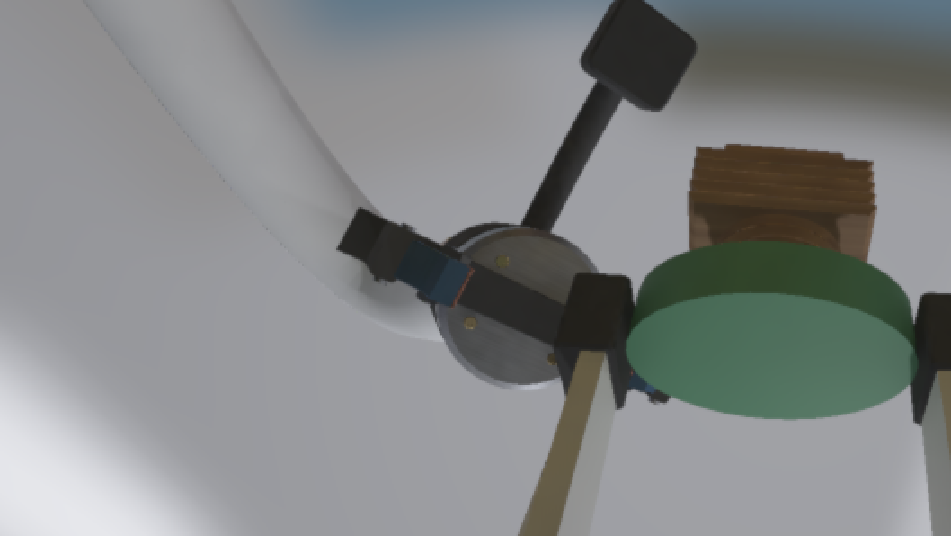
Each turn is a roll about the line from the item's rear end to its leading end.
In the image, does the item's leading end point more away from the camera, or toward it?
away

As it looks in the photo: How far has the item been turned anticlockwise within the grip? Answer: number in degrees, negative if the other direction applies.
-1
